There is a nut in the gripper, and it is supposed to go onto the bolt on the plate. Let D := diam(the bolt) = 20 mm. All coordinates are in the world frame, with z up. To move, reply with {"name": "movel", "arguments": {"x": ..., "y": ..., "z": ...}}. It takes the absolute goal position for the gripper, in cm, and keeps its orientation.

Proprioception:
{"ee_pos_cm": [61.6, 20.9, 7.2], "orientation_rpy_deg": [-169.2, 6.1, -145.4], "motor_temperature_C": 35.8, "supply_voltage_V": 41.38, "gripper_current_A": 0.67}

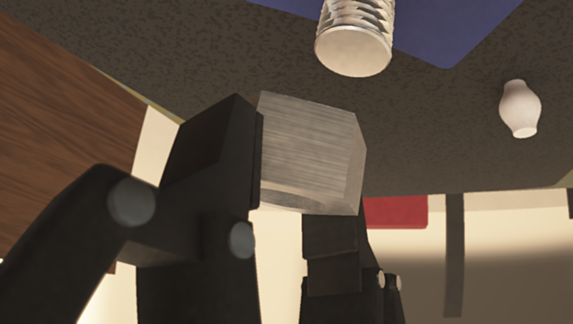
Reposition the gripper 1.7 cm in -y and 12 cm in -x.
{"name": "movel", "arguments": {"x": 49.6, "y": 19.2, "z": 7.2}}
